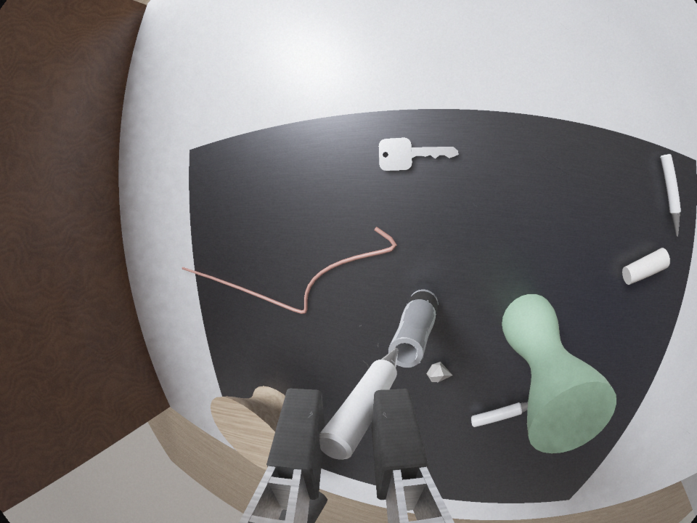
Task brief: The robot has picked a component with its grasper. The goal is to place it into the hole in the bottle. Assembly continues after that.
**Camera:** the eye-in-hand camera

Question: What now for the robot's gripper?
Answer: Tilt the component's tail end 3.1 degrees right, pivoting on its leading end. Move the component 4 mm right and 6 mm away from the camera. Then slide it straight in.
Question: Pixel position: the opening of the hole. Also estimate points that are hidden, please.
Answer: (405, 353)
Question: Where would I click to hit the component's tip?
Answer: (396, 349)
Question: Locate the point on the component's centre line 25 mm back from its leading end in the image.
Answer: (377, 380)
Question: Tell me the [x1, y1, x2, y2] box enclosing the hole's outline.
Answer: [393, 342, 417, 363]
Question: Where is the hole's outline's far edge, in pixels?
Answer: (401, 362)
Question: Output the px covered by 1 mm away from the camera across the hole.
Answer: 1.8
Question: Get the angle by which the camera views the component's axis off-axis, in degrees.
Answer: 32.0
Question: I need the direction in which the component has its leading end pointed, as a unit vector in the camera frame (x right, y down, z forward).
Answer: [0.41, -0.16, 0.90]
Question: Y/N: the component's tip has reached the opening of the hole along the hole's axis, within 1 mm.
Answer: no
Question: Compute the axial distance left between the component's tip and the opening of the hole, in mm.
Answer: 9
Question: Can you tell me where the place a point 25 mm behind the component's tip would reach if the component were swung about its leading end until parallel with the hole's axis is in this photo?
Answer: (380, 383)
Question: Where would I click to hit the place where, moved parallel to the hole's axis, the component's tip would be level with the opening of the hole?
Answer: (401, 339)
